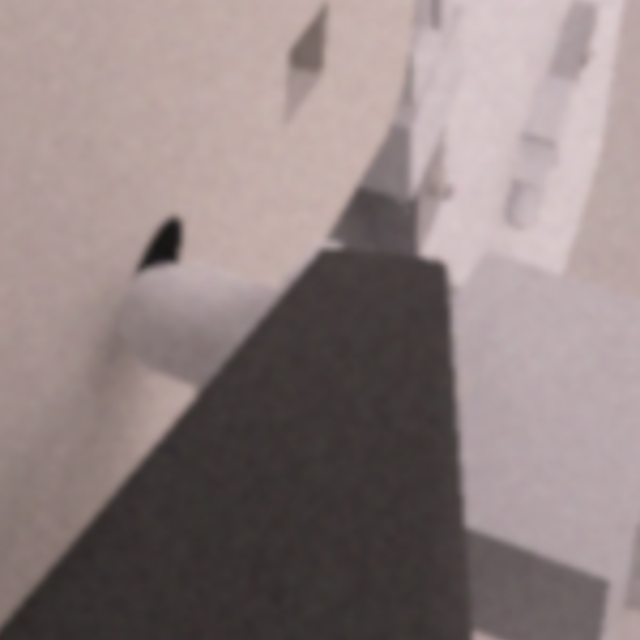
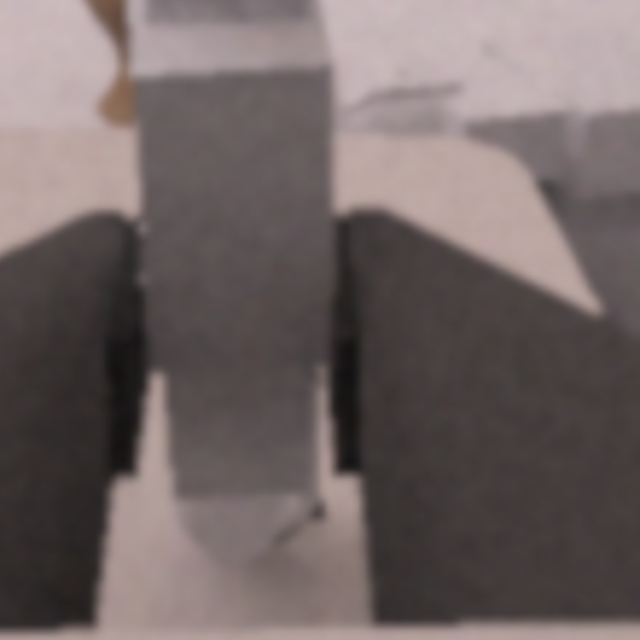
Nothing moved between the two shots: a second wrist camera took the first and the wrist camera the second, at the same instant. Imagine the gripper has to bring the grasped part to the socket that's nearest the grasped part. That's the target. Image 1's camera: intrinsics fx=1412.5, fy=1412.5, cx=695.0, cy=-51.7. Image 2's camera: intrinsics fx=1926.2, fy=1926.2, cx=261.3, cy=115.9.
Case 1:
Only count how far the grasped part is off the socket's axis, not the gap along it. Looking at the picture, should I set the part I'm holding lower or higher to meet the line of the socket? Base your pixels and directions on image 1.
higher
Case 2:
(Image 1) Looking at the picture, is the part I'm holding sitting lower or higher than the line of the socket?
lower
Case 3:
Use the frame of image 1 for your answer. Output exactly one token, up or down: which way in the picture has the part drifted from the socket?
down
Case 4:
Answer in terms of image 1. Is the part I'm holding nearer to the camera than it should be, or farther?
It's nearer than it should be.
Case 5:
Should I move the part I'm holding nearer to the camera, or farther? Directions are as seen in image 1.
I should move it farther.
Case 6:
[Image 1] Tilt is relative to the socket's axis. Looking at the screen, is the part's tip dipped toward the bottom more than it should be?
No
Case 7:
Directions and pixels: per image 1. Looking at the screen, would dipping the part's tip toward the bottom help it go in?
Yes
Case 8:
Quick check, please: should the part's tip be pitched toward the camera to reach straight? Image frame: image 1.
Yes
